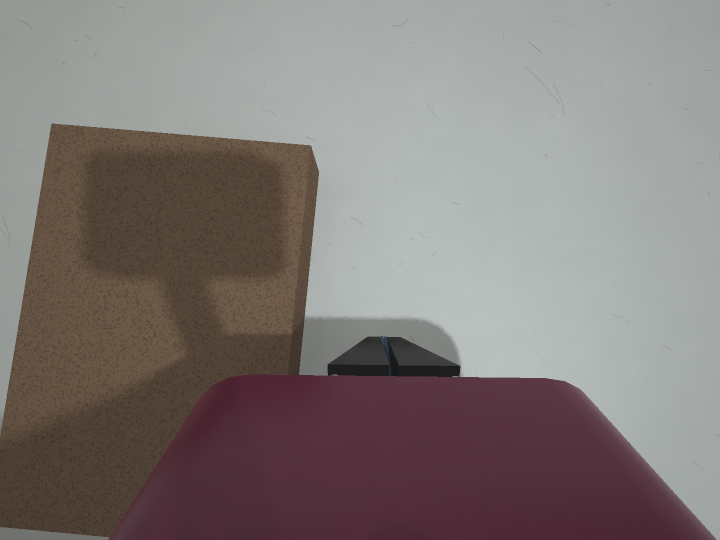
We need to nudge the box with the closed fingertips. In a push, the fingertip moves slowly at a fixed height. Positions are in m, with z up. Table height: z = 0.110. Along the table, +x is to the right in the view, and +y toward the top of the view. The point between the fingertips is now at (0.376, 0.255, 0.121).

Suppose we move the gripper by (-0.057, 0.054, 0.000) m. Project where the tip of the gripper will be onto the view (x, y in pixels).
(251, 219)

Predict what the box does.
It slides, and turns counterclockwise by about 25° (seen from above).

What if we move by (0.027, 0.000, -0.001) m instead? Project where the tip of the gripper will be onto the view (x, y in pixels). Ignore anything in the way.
(446, 342)

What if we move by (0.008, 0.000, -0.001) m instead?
(402, 343)
